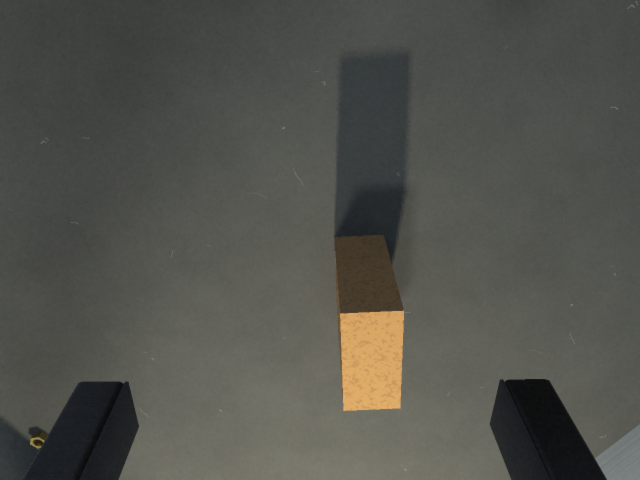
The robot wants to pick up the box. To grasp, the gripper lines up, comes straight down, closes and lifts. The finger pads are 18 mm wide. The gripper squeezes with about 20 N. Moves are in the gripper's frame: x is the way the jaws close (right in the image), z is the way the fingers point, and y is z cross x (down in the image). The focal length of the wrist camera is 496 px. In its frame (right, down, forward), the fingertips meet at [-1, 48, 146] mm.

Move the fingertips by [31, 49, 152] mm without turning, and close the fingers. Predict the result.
It's held firmly, and lifts cleanly.

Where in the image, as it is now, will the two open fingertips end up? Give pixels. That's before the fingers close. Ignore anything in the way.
[278, 272] and [451, 272]

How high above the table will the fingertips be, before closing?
47 mm
